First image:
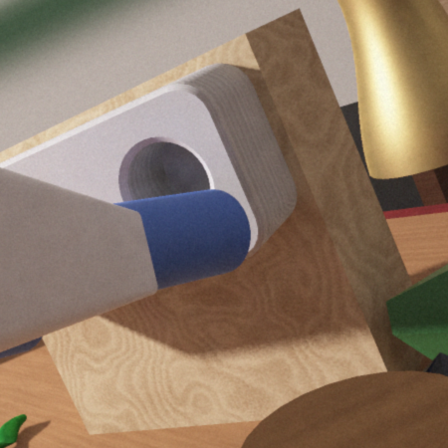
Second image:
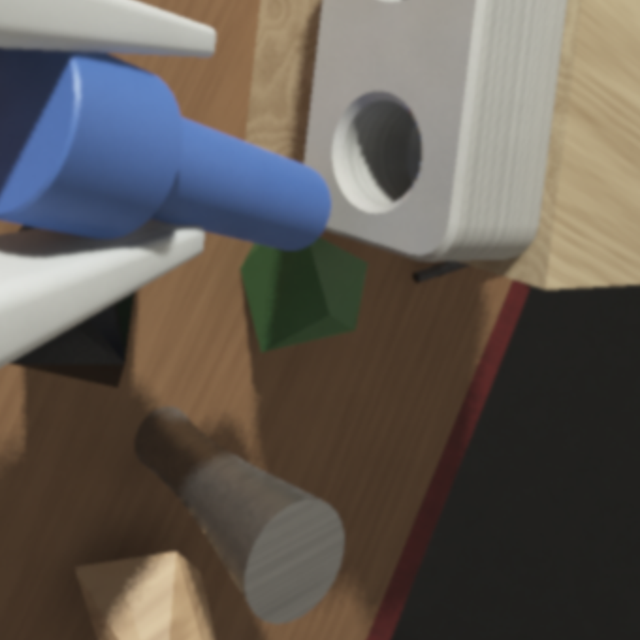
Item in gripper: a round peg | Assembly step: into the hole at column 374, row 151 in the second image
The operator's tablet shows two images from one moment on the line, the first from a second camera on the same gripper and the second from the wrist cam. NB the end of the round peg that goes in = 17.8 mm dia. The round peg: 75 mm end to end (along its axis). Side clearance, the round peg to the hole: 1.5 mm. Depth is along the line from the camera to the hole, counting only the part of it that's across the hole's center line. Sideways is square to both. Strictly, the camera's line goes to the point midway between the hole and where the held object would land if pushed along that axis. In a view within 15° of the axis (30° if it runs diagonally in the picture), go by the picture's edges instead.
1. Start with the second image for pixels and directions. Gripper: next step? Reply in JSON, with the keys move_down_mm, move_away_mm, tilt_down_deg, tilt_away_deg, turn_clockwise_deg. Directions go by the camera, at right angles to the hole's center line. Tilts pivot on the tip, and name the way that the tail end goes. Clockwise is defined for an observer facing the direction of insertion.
{"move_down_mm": -11.7, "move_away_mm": -12.5, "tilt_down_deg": 10, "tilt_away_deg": 19, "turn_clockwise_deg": 0}
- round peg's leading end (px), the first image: x=215, y=231
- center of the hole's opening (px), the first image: x=164, y=187
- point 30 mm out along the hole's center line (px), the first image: x=98, y=236
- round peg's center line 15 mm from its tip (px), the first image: x=165, y=241
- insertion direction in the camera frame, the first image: [0.58, -0.38, 0.72]
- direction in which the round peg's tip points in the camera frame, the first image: [0.81, -0.14, 0.57]
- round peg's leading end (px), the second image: x=291, y=206
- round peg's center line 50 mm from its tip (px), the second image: x=128, y=156
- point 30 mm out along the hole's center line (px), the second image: x=251, y=143
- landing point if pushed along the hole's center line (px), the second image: x=329, y=207
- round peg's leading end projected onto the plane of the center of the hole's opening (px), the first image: x=234, y=214

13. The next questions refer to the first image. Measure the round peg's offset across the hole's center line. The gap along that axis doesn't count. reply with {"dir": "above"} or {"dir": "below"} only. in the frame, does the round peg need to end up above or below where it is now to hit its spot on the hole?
{"dir": "above"}
